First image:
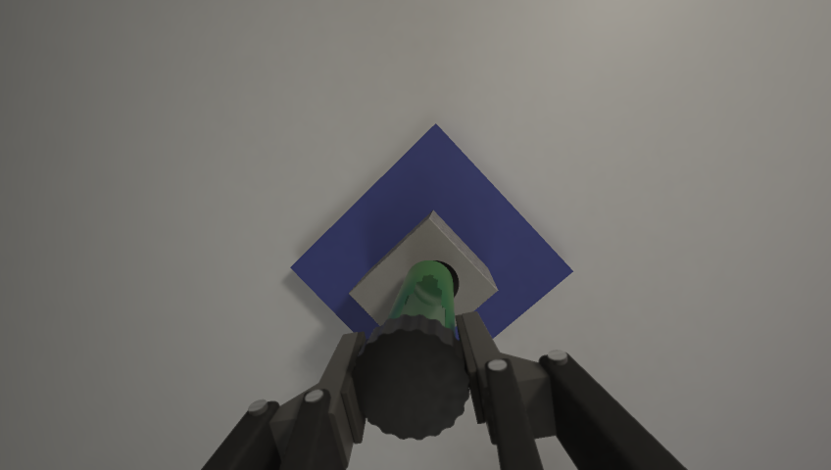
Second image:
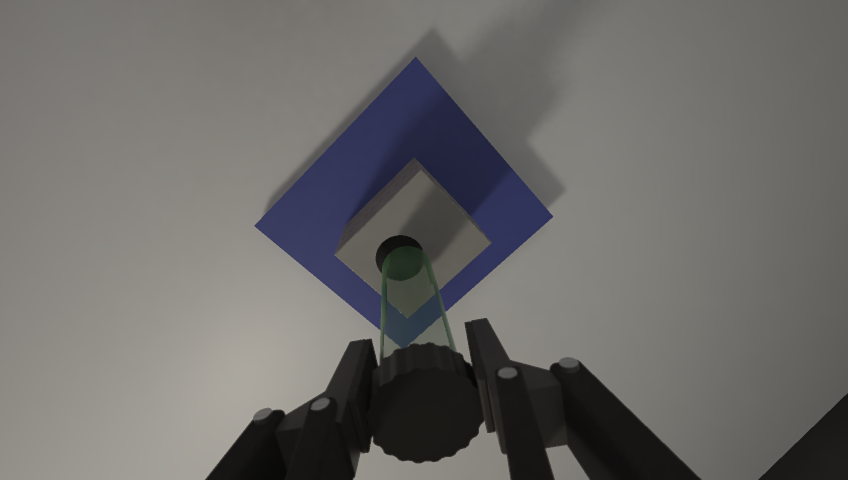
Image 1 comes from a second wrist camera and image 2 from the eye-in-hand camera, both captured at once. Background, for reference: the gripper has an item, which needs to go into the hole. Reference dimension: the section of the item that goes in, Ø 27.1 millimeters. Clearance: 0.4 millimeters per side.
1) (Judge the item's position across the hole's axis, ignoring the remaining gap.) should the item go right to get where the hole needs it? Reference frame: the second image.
no
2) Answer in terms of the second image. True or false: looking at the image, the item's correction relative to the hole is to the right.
False
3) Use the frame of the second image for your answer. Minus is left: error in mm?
3 mm
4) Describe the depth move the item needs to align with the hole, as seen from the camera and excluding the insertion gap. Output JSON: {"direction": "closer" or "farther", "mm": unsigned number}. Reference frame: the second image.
{"direction": "closer", "mm": 3}
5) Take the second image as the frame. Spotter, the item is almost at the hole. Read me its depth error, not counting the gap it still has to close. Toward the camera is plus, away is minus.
-3 mm
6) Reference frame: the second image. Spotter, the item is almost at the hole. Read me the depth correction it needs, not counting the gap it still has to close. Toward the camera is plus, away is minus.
+3 mm
